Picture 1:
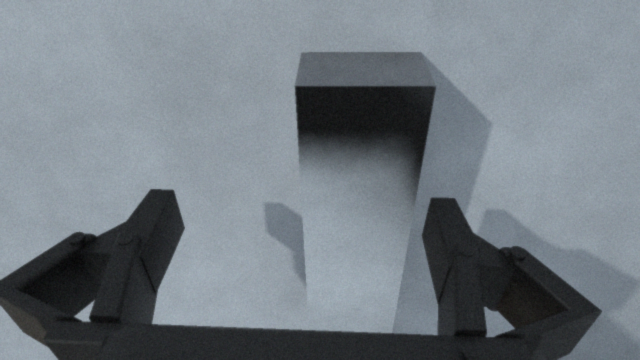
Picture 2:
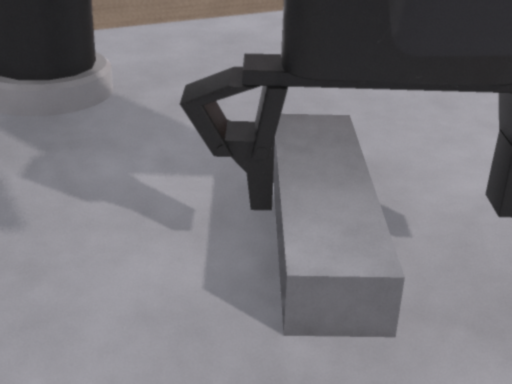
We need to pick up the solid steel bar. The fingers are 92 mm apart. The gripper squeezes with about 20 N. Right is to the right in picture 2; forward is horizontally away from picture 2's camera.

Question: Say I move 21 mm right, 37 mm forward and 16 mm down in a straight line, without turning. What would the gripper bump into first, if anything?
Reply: The solid steel bar
